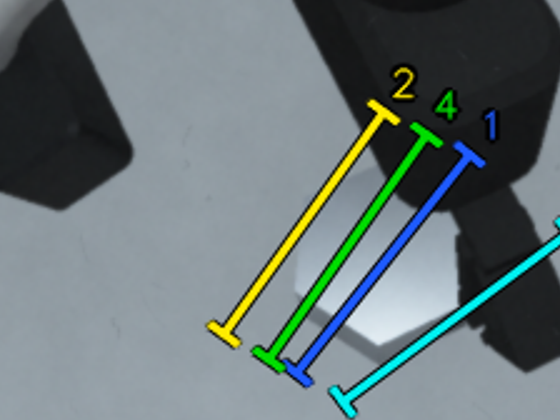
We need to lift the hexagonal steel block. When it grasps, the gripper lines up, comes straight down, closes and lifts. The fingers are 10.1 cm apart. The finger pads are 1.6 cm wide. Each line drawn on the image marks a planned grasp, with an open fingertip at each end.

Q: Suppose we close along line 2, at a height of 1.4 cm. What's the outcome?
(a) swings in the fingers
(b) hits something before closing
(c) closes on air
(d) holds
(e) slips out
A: e
